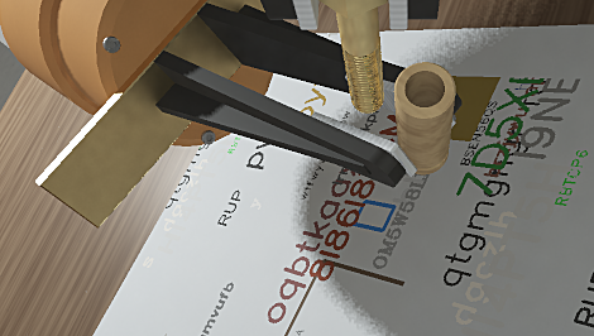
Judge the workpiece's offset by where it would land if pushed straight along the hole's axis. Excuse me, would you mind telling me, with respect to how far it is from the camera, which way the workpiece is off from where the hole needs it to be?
Too near the camera
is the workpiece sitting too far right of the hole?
no
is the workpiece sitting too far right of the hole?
no
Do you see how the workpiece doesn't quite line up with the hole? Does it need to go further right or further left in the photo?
It needs to go further right.
